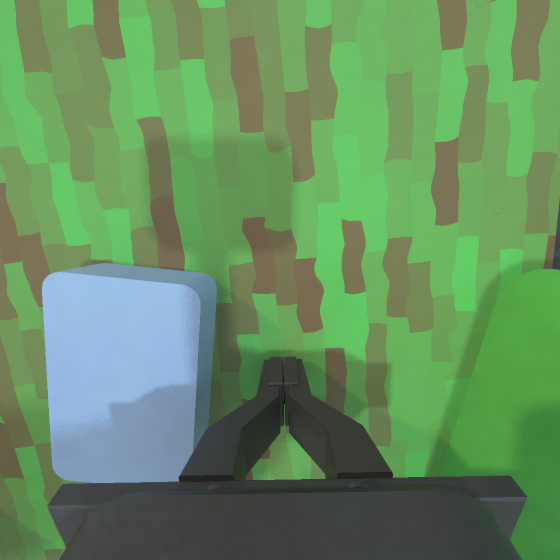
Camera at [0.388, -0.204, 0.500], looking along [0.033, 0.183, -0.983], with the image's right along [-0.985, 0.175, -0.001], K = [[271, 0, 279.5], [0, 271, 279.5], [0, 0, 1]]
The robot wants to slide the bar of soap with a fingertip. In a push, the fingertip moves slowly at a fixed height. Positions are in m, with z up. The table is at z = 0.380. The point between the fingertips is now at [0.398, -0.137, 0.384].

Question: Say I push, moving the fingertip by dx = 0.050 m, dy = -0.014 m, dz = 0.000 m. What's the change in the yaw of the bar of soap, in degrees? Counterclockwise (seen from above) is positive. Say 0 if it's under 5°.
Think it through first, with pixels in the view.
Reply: The push goes from [283, 376] to [171, 366].
In the view, it goes mostly left.
The center of mass is at [139, 372]. Projected to the push's height, it's at [148, 362].
The push's line passes through the center of mass.
Pushing left, through the center of mass, slides it with almost no turn.
Answer: 0

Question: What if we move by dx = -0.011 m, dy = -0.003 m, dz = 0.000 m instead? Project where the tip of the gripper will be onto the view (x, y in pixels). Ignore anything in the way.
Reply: [305, 366]
